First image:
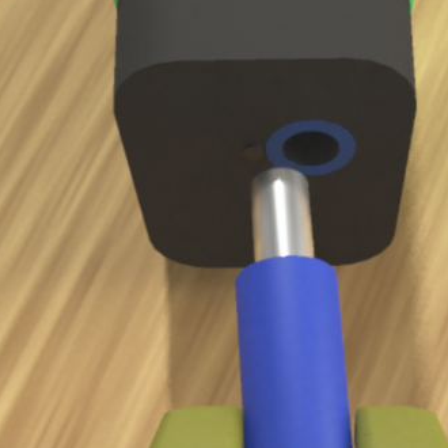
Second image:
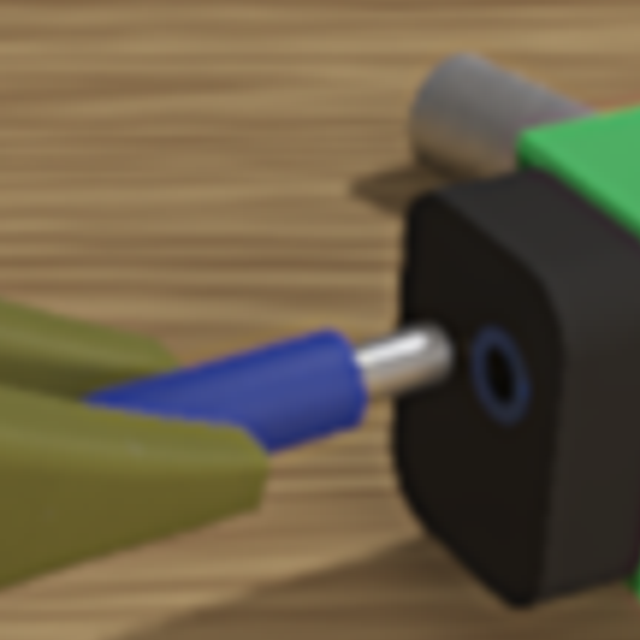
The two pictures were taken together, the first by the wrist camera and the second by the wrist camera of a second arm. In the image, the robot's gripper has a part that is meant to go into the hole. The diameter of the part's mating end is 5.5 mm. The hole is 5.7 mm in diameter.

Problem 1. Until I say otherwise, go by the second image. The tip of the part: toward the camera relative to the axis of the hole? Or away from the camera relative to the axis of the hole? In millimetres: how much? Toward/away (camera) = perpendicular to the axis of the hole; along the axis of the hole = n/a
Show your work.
The second image: tip at (439, 350), hole at (499, 375)
The first image: tip at (278, 178), hole at (310, 148)
Let g be the gap along the axis, d the offset away from the second image's camera, and s the offset downward in the second image
s ≈ -3.6 mm
In the second image it looks 4.8 mm out along the axis: 0.87 g + 0.5 d = 4.8
In the first image it looks -3.2 mm across the axis (right is positive): -0.84 d + 0.55 s = -3.2
Solving: g = 4.7 mm, d = 1.5 mm
Final answer: 1.5 mm away

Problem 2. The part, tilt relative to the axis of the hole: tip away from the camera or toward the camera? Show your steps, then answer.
If it were straight, the part would be seen about 61° from end-on
It's seen about 59° from end-on
Its tail end leans 61 - 59 = 2° toward the camera, so its tip points away from the camera
Final answer: away

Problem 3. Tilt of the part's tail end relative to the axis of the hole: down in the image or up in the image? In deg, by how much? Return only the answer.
2° down

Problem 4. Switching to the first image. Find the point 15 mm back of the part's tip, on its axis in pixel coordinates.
(289, 321)

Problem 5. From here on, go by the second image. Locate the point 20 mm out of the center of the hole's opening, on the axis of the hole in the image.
(310, 425)

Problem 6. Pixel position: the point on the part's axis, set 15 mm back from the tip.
(300, 390)

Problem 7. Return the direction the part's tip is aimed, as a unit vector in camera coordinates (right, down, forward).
[0.84, -0.31, 0.45]

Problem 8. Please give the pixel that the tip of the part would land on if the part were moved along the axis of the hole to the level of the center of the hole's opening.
(482, 339)

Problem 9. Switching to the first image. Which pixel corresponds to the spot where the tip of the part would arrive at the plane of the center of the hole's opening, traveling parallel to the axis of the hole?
(277, 135)
